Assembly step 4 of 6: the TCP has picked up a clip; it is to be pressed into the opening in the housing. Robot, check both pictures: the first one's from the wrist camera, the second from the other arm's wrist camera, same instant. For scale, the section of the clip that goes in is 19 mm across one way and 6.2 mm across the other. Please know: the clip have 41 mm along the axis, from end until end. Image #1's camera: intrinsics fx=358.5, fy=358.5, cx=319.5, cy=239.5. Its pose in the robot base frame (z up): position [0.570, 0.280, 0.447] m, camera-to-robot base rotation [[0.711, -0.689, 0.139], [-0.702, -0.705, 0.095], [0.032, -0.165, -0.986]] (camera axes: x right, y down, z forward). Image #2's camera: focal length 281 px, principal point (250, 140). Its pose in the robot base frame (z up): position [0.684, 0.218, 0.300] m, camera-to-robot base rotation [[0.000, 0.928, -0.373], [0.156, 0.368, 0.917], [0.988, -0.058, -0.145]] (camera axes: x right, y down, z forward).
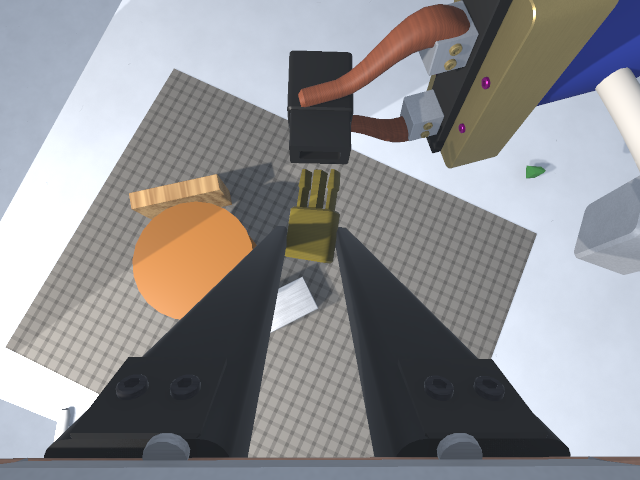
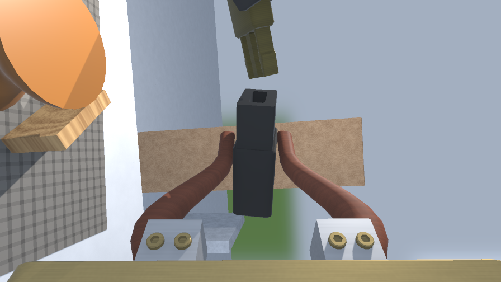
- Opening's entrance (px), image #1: (319, 155)
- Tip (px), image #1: (321, 170)
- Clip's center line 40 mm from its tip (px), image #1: (308, 257)
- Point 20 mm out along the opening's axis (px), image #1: (319, 194)
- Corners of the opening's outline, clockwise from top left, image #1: (298, 151), (341, 152), (339, 159), (299, 158)
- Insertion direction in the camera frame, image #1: [0.01, -0.95, 0.30]
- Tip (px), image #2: (263, 76)
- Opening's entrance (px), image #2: (258, 96)
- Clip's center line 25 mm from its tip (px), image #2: (250, 14)
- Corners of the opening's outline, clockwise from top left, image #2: (253, 91), (267, 91), (264, 102), (248, 102)
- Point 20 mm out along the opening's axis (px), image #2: (260, 48)
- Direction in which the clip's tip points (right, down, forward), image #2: [0.22, 0.95, 0.23]
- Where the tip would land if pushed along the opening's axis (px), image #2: (262, 97)
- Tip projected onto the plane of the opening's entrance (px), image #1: (321, 153)
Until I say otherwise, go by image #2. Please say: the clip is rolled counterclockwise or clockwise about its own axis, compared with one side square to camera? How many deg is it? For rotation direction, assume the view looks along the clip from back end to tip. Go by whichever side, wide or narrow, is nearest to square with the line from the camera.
Counterclockwise, 25°
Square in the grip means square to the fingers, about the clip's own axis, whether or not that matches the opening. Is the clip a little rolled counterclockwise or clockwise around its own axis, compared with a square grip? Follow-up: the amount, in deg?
Counterclockwise, 31°
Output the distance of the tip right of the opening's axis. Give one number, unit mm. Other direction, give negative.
+1.6
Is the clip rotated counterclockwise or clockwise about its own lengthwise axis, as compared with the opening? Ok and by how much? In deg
Counterclockwise, 30°
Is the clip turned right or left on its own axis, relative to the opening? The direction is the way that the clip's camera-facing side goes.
Right
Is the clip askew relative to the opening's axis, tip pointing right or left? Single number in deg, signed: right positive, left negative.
+14
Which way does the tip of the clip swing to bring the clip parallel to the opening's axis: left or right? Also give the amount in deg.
Left, 14°
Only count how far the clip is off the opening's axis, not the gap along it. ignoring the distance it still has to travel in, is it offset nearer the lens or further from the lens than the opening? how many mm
nearer the lens, 0.8 mm
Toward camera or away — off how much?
0.8 mm toward the camera.
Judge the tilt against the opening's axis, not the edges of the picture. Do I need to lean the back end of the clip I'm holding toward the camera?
Yes.
